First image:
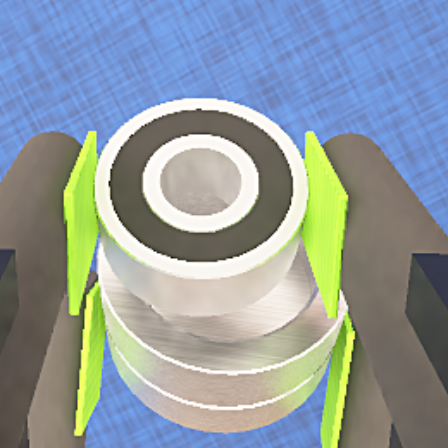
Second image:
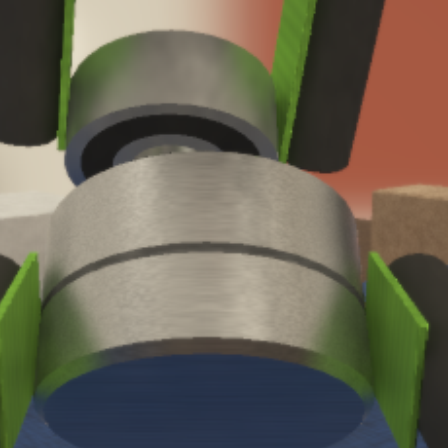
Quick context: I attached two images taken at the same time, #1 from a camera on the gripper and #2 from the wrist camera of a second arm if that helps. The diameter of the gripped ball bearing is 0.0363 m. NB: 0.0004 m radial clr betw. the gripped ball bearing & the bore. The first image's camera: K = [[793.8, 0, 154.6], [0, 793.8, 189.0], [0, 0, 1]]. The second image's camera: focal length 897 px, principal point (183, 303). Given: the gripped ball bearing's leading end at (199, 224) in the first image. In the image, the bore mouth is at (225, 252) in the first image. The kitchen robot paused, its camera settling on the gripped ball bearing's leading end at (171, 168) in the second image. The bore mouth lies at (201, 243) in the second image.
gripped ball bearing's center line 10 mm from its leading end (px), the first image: (200, 195)
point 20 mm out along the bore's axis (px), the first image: (230, 191)
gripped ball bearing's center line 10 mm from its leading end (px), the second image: (172, 119)
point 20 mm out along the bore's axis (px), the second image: (200, 147)
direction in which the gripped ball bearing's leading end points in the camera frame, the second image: [-0.01, 0.92, -0.40]
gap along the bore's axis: 13.2 mm
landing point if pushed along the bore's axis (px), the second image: (170, 233)
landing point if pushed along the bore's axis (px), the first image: (197, 262)
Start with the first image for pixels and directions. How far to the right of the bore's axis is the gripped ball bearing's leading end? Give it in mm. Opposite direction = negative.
-5.3
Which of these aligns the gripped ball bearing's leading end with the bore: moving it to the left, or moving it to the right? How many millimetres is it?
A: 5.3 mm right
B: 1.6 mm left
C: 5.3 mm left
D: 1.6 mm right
A
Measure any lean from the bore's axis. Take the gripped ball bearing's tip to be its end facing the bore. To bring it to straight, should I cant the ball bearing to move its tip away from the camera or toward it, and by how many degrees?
Tip toward the camera, 4.1°
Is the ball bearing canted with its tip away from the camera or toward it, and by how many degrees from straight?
Tip away from the camera, 4.1°
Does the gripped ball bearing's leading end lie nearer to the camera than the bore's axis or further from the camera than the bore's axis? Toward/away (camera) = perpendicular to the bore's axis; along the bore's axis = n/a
nearer
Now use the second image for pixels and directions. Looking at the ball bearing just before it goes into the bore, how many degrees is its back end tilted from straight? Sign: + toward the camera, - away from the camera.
+4.1°
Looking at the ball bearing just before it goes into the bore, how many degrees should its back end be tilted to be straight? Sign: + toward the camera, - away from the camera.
-4.1°
